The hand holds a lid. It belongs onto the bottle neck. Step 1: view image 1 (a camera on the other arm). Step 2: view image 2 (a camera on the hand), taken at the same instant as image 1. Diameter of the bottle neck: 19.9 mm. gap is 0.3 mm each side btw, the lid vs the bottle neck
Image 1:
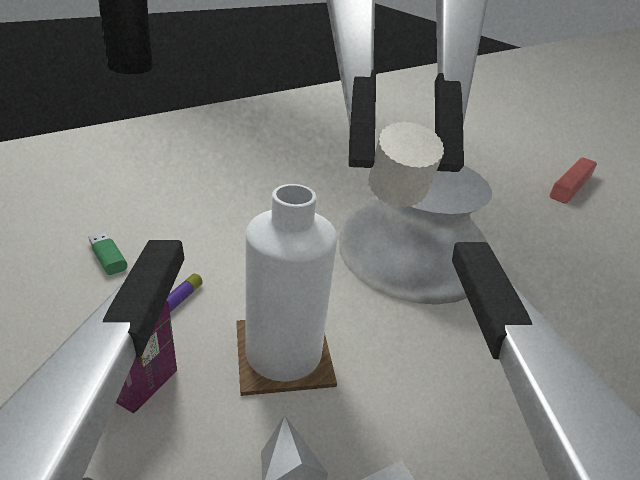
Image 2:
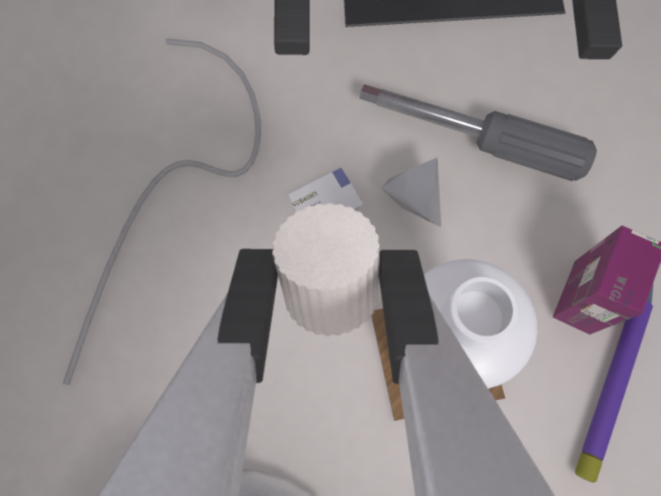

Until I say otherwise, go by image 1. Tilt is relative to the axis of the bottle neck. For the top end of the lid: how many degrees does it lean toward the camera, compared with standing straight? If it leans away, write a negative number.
+17°
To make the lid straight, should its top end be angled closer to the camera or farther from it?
It should be angled farther from the camera.
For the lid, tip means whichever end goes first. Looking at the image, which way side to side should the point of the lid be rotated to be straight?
Right
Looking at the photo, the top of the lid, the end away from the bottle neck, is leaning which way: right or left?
right
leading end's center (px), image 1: (398, 184)
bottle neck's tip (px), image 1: (294, 194)
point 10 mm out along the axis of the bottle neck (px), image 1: (295, 174)
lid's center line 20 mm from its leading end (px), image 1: (409, 150)
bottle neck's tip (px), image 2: (484, 308)
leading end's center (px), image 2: (331, 293)
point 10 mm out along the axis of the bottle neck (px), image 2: (492, 301)
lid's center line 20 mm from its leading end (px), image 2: (326, 252)
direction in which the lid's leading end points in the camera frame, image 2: [0.06, 0.58, 0.81]
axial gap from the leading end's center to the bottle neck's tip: 11.0 mm
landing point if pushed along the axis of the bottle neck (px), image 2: (332, 302)
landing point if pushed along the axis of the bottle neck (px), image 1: (393, 205)
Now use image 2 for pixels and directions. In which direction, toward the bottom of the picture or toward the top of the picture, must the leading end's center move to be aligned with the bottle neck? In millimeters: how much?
down, 2.3 mm
